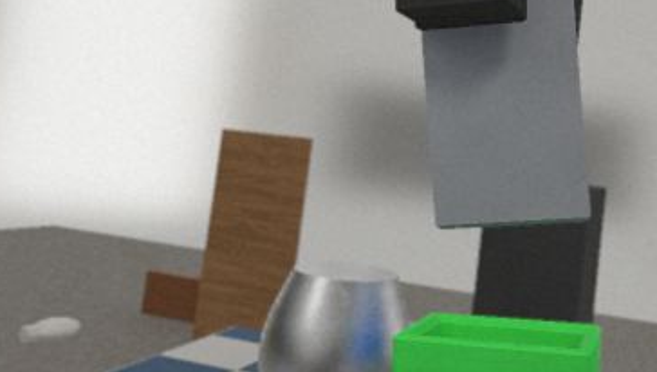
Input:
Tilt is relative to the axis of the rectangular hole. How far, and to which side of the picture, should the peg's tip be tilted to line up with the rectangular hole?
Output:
5° to the left
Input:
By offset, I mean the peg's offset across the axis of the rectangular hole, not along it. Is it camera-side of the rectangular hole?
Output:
No.
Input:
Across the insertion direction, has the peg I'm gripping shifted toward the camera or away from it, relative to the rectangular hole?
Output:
It has shifted away from the camera.
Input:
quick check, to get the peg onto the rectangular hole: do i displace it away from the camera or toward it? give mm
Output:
toward the camera, 2.1 mm
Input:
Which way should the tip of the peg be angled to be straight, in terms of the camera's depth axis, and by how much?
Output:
Toward the camera, 4°
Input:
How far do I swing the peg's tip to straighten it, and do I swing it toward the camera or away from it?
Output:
4°, toward the camera
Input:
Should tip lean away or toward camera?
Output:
toward
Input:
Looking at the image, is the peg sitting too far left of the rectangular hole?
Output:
No
